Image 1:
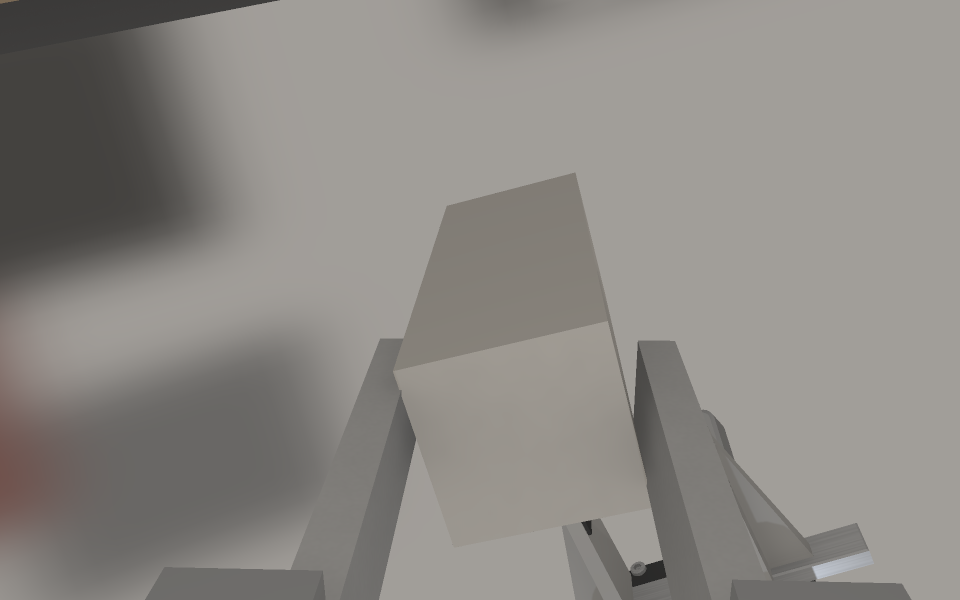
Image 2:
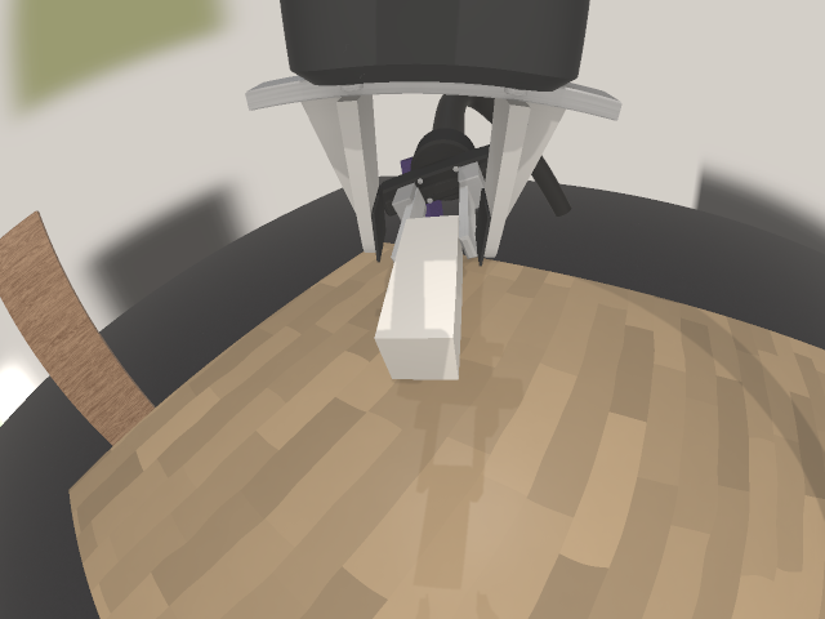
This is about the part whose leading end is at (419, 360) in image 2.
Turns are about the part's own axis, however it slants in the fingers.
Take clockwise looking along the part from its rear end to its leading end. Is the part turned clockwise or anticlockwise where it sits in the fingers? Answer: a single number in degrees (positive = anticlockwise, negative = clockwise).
15

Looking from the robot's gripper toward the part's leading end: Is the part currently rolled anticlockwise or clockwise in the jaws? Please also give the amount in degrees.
15° anticlockwise

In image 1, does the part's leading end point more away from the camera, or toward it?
away

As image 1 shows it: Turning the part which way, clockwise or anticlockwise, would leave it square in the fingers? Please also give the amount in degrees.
15° clockwise
